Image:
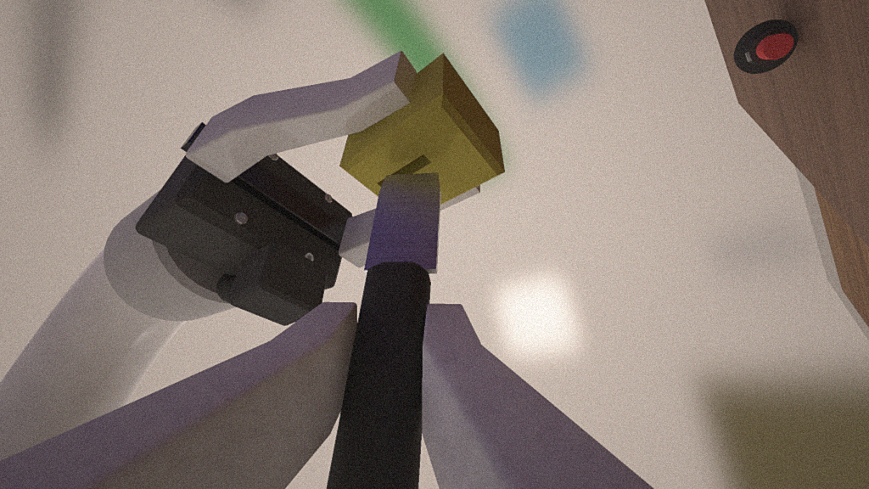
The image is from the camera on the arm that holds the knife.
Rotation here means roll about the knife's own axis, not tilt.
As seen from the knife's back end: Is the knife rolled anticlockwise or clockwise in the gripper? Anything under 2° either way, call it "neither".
Anticlockwise

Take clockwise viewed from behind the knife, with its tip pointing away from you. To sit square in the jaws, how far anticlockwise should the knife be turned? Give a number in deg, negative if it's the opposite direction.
-6

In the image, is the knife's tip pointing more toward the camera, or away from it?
Away

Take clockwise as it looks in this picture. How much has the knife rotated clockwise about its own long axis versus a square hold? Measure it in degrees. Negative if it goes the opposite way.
-6
